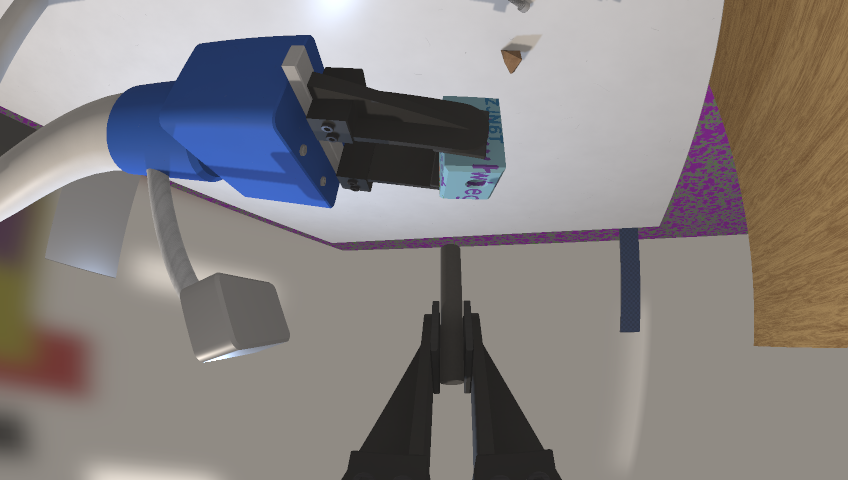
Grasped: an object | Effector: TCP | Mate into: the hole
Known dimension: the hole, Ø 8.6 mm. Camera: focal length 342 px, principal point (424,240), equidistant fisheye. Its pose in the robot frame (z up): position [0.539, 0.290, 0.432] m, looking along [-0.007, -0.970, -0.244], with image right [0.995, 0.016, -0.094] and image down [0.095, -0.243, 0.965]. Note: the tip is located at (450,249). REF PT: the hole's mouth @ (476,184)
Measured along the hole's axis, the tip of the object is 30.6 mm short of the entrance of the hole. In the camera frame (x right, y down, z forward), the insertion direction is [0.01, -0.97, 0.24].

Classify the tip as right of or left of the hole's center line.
Left
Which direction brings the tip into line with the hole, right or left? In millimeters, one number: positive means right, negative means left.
12
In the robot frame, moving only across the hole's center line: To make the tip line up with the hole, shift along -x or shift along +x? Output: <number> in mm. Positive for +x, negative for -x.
12
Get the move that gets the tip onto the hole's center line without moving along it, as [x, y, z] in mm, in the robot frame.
[12.4, -4.0, -1.1]
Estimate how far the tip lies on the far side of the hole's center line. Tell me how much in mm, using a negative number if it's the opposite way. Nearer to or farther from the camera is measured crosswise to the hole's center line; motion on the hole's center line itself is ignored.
-6
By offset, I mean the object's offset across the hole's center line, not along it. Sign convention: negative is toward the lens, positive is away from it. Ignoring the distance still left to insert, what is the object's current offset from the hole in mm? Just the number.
-6
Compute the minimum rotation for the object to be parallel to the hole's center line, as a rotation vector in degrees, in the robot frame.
[23, 2, -2]
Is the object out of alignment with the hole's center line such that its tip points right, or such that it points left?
Left
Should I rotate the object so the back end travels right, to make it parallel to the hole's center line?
No
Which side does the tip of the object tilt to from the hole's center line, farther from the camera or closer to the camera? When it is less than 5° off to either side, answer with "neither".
Farther
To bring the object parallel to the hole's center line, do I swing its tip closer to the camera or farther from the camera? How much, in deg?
23° closer
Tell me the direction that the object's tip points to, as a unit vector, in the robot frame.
[-0.05, -0.38, -0.92]
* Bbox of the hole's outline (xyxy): [467, 180, 486, 187]
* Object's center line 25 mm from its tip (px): (451,306)
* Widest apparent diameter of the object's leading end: 20 px
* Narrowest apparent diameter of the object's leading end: 11 px
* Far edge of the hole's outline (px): (476,187)
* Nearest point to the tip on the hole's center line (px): (479,251)
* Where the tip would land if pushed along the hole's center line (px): (449,179)
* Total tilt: 23°
